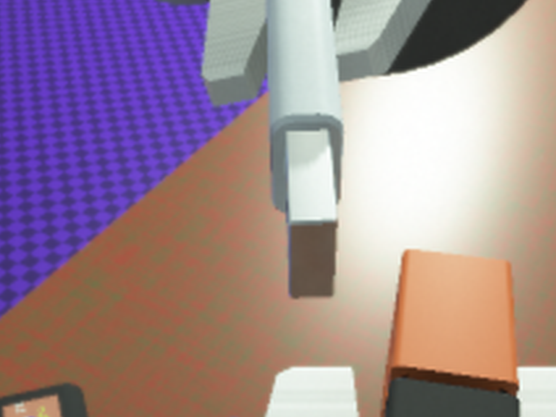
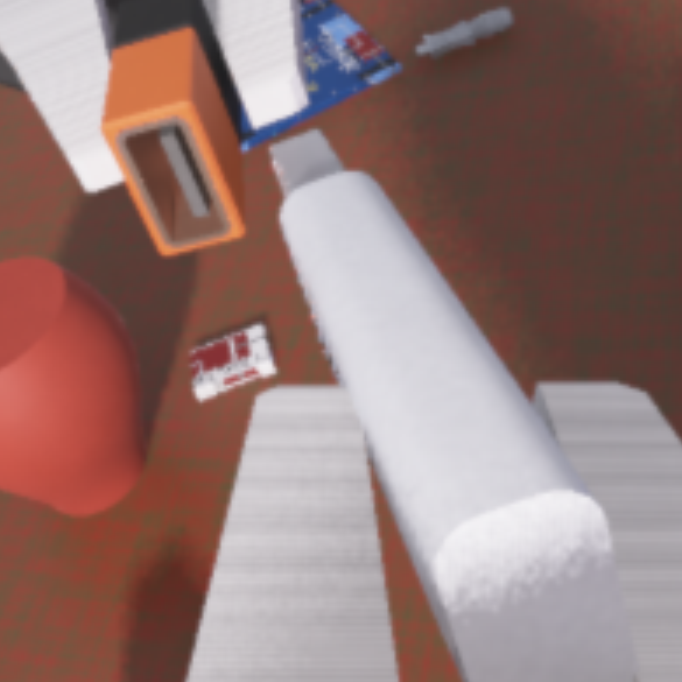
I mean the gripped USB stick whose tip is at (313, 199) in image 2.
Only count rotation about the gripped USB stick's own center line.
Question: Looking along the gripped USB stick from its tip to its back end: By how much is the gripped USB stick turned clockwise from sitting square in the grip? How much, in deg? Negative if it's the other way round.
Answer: 18
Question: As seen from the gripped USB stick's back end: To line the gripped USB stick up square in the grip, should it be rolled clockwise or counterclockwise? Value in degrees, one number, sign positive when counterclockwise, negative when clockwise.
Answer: -18
